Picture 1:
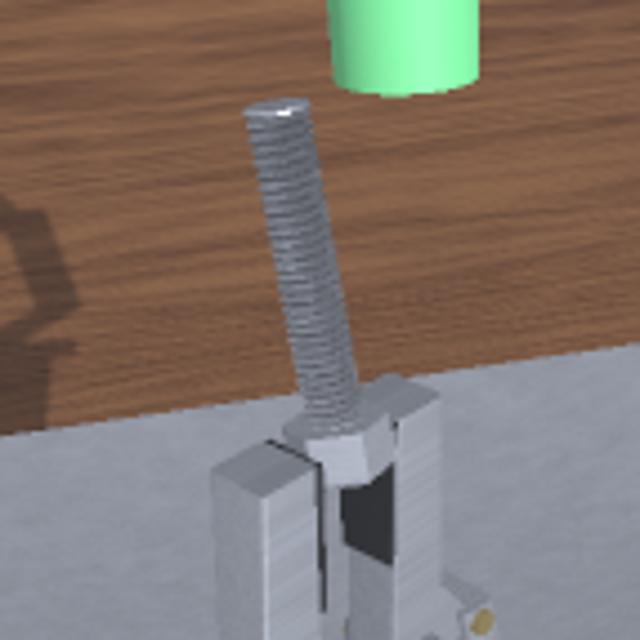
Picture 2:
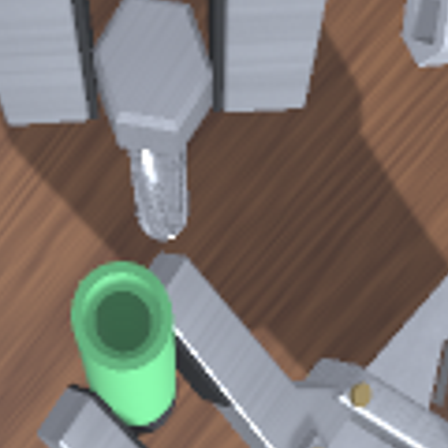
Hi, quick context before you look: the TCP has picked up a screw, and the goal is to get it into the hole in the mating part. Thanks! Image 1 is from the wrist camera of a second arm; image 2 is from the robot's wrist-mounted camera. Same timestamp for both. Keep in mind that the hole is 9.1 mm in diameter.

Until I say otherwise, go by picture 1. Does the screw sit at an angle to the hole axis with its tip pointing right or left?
left

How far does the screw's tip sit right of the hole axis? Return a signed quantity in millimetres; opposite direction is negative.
-14.8

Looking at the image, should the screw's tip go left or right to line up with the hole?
right

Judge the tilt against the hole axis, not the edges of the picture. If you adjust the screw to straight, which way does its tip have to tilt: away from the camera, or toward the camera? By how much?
Toward the camera, 4.7 degrees

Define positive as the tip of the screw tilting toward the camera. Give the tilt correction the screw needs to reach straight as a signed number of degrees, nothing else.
4.7

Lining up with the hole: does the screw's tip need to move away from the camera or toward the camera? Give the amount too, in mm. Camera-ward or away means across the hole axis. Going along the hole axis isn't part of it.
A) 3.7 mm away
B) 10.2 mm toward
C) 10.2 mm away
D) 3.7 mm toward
D

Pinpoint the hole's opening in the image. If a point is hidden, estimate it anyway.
(406, 75)

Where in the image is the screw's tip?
(275, 104)

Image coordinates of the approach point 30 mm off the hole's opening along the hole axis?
(419, 342)

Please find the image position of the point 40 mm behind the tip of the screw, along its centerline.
(339, 440)

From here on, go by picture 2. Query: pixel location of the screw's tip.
(162, 212)

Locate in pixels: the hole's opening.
(122, 316)

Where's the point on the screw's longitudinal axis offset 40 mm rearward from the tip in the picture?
(153, 79)

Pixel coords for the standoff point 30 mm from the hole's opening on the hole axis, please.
(105, 218)

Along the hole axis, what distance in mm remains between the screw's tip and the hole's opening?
3.0 mm

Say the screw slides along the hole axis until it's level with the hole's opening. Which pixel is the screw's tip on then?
(162, 222)

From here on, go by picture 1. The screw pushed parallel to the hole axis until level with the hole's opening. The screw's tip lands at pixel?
(272, 74)

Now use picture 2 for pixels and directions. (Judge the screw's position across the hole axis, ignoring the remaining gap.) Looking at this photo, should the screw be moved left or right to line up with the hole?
It should be moved left.

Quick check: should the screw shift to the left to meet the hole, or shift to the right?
It should shift to the left.
